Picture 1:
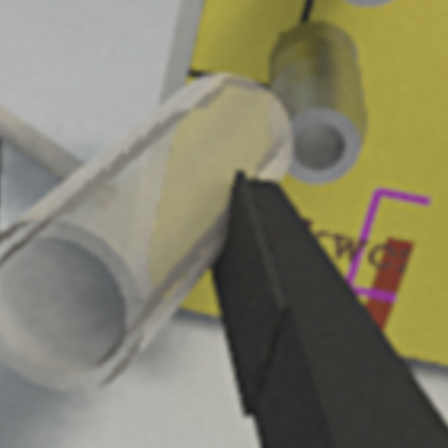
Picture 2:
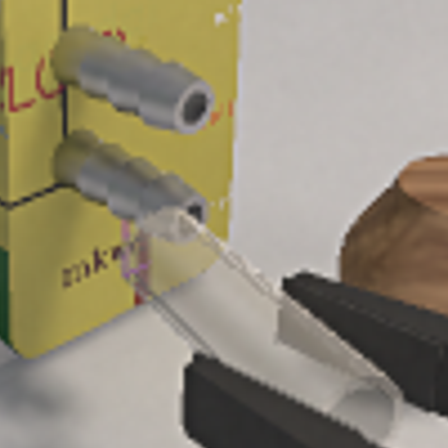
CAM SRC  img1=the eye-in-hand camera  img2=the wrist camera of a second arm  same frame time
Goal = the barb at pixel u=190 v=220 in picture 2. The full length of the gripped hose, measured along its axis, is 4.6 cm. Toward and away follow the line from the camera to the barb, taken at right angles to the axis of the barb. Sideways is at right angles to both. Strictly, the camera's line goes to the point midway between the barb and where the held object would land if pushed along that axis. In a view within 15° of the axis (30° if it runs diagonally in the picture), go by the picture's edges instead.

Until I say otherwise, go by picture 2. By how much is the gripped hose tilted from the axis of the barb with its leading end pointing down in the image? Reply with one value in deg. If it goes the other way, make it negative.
-8
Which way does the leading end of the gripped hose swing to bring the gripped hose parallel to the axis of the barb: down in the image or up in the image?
Down
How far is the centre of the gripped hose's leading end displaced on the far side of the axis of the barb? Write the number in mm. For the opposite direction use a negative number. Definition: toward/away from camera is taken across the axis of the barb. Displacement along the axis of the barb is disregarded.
-7.5
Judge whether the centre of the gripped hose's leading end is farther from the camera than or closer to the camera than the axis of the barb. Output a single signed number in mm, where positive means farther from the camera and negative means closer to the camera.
-7.5
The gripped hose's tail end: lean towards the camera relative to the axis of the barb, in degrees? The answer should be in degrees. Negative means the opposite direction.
13
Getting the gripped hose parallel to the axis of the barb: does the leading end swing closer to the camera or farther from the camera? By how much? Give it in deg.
13° closer
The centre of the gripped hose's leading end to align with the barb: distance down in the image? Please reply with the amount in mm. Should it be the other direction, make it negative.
-6.5
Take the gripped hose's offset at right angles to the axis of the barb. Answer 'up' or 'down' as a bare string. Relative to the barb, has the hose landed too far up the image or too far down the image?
down
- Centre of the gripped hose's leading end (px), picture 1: (226, 140)
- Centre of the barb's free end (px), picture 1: (318, 147)
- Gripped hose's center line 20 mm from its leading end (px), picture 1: (166, 199)
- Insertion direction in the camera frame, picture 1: [0.19, -0.49, 0.85]
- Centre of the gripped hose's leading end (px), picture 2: (159, 250)
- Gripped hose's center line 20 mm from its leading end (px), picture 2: (232, 316)
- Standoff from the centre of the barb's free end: 3.0 mm
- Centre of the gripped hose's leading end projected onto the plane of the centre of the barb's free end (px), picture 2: (145, 242)
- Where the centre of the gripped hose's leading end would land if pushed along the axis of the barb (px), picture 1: (227, 129)
